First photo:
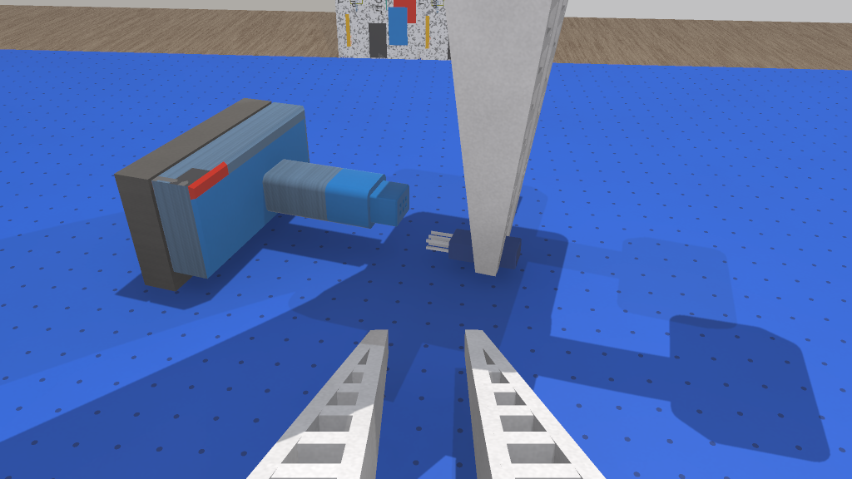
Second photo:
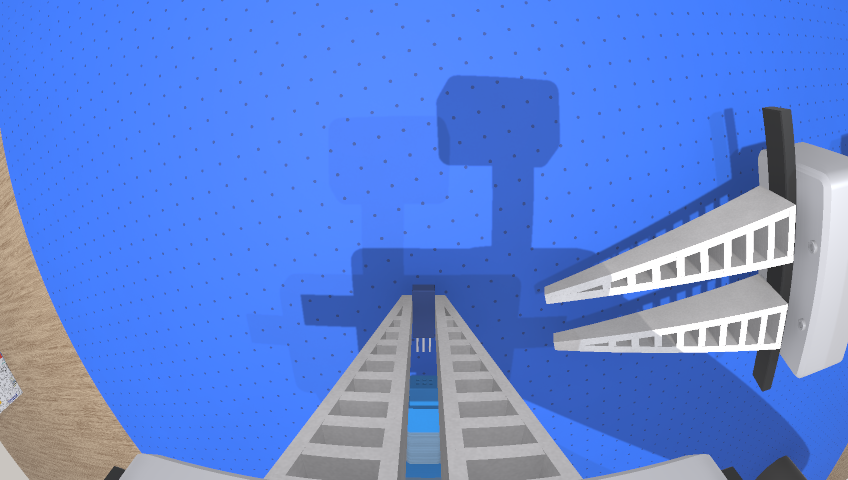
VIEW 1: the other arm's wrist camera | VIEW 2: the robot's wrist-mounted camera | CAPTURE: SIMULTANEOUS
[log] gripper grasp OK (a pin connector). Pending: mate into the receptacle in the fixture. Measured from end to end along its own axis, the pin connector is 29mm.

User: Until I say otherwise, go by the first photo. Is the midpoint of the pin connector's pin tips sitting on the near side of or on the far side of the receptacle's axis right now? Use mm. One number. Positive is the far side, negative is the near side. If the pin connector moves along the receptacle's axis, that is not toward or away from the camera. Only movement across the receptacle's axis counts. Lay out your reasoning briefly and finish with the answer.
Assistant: The first photo: tip at [428, 239], receptacle at [403, 205]
The second photo: tip at [423, 349], receptacle at [424, 381]
Let g be the gap along the axis, d the offset away from the first photo's camera, and s the offset downward in the first photo
s ≈ 9.4 mm
In the first photo it looks 9.7 mm out along the axis: 0.95 g + 0.3 d - 0.01 s = 9.7
In the second photo it looks -0.4 mm across the axis (right is positive): -0.85 d + 0.53 s = -0.4
Solving: g = 8.3 mm, d = 6.3 mm
Answer: 6.3
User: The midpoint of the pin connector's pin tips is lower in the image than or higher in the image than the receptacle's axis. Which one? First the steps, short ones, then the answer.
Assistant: Tip at [428, 239], receptacle at [403, 205]
Gap along the axis ≈ 8.3 mm
Pushed straight in, it lands at [404, 235]
Its miss has a component of 29.6 px toward the bottom of the picture
Scale that way ≈ 3.16 px/mm
Offset = 29.6 / 3.16 = 9.4 mm
Answer: lower
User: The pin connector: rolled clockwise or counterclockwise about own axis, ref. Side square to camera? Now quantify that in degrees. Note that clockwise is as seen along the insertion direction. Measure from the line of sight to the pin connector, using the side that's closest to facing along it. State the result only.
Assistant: 33° counterclockwise
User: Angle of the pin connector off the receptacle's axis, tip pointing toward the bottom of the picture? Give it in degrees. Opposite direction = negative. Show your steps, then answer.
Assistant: Tip at [428, 239]
20 mm back along its center line: [490, 249]
If it were straight, that would be at [490, 250]
The difference has a component of 1.2 px toward the top of the picture
At about 3.23 px/mm, that's 1.2 / 3.23 = 0.4 mm
Its rear end leans asin(0.4 / 20) = 1° that way, so its tip points toward the bottom of the picture
Answer: 1
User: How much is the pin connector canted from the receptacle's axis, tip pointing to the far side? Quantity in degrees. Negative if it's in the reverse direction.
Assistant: 1
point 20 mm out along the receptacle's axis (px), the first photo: [465, 215]
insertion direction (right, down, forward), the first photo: [-0.95, -0.17, 0.25]
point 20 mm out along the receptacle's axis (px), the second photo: [424, 340]
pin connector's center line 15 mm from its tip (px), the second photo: [423, 318]
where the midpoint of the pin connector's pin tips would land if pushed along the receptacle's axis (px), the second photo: [423, 365]
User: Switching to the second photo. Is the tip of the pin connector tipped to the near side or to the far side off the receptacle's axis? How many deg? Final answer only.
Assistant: 1° to the far side
